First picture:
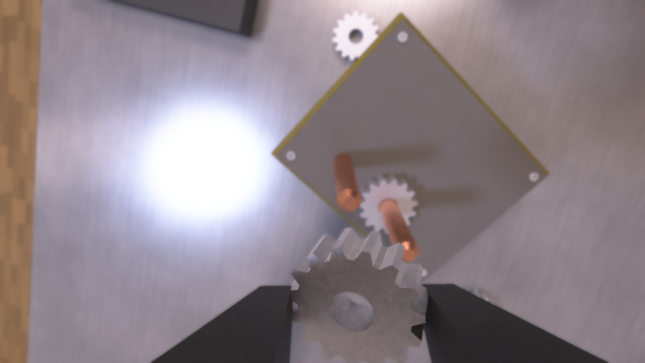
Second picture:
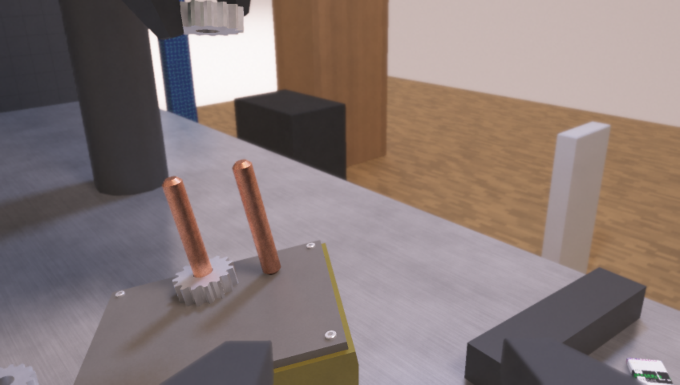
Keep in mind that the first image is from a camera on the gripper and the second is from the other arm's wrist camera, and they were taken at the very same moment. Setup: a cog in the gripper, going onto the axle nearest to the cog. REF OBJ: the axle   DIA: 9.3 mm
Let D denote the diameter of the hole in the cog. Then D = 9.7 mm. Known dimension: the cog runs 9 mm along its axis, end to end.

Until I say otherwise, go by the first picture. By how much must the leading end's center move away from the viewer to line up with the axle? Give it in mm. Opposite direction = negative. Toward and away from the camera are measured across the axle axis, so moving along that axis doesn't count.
2
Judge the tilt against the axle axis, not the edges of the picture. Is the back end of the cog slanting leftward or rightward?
It slants leftward.
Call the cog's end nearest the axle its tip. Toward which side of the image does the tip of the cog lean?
Right
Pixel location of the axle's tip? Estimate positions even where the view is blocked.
[349, 202]
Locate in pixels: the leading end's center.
[362, 287]
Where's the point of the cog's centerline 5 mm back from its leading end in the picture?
[356, 299]
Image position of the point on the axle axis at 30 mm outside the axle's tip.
[356, 238]
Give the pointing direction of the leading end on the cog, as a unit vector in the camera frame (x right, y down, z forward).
[0.33, -0.32, 0.89]
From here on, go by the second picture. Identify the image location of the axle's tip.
[240, 161]
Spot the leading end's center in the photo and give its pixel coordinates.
[207, 31]
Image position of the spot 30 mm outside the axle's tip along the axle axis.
[222, 97]
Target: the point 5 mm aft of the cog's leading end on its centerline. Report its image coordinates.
[207, 18]
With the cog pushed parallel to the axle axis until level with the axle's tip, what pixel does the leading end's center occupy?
[244, 160]
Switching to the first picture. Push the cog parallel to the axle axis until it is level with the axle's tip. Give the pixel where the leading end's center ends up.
[347, 198]
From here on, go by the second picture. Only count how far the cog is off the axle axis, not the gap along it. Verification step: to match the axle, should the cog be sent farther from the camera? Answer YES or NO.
YES
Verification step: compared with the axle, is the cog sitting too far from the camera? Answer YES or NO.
NO
